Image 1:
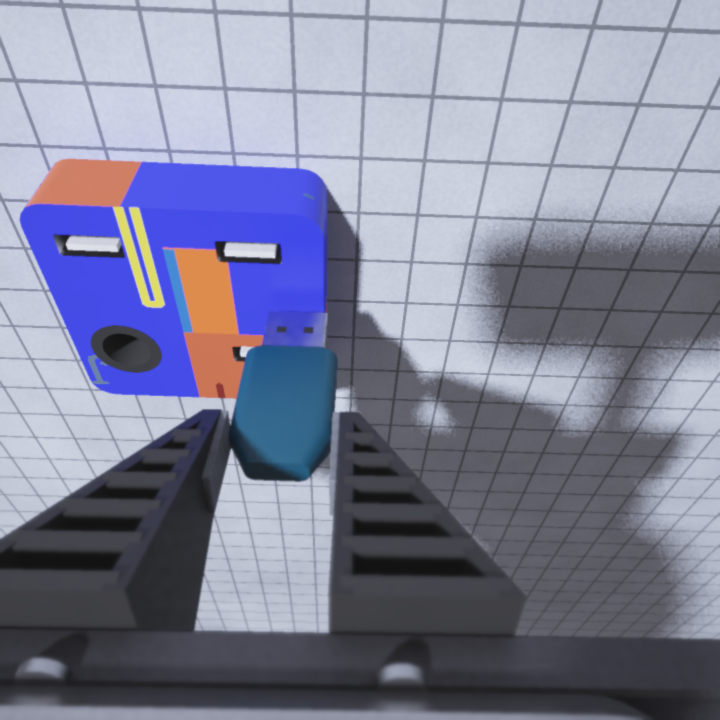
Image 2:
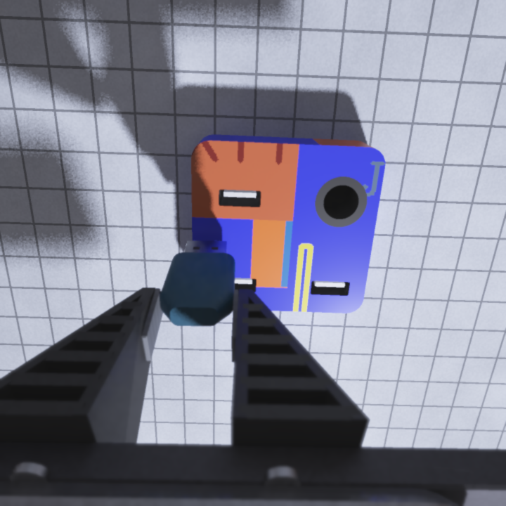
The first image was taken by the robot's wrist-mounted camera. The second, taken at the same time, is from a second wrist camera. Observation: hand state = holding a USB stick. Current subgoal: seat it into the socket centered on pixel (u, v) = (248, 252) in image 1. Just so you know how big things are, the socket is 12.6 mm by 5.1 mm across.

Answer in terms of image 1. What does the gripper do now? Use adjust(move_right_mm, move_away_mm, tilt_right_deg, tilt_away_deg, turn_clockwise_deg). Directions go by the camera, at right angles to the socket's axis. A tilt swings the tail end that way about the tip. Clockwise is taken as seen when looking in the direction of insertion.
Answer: adjust(-11.7, -12.1, 1, 3, 1)
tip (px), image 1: (298,319)
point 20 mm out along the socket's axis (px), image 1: (232,325)
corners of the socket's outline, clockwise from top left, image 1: (214,240), (280,243), (282,264), (217,262)
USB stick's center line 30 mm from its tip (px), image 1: (281,434)
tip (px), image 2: (207,247)
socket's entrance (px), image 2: (236,285)
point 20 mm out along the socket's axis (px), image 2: (235,316)
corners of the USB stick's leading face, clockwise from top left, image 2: (187,240), (227,240), (227,254), (187,253)
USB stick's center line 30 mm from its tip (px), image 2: (197,298)
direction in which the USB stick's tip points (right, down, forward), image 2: [-0.01, -0.43, 0.90]
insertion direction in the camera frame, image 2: [0.00, -0.38, 0.92]
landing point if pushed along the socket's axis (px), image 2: (208,243)
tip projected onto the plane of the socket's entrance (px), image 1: (299,308)
